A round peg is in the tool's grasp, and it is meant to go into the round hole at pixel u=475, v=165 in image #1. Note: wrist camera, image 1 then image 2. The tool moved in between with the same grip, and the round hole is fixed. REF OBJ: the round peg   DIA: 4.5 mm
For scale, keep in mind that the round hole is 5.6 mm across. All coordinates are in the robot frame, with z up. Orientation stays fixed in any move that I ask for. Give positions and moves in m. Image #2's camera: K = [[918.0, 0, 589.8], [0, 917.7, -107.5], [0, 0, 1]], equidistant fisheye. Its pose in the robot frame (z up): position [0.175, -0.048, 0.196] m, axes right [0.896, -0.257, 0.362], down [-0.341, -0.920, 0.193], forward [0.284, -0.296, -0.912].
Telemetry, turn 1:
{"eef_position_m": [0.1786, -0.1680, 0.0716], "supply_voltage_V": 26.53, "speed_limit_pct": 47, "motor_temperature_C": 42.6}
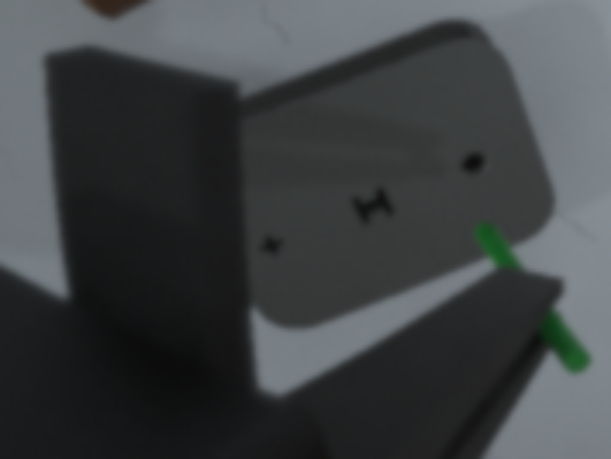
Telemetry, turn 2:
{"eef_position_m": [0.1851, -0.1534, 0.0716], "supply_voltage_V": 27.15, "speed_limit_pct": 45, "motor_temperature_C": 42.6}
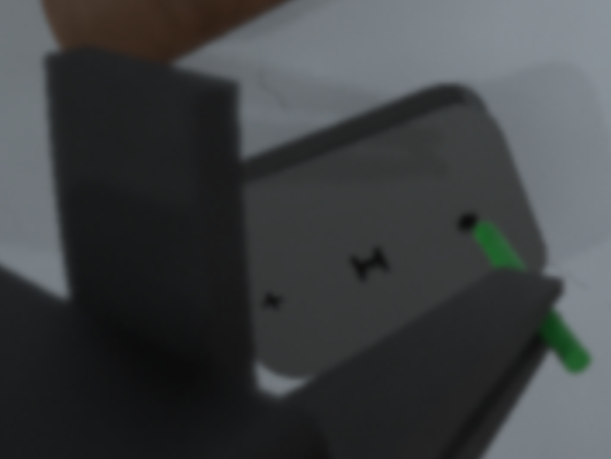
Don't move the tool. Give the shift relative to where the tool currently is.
[0.0000, 0.0000, 0.0000]
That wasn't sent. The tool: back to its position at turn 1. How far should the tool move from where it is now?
[-0.0065, -0.0146, 0.0000]
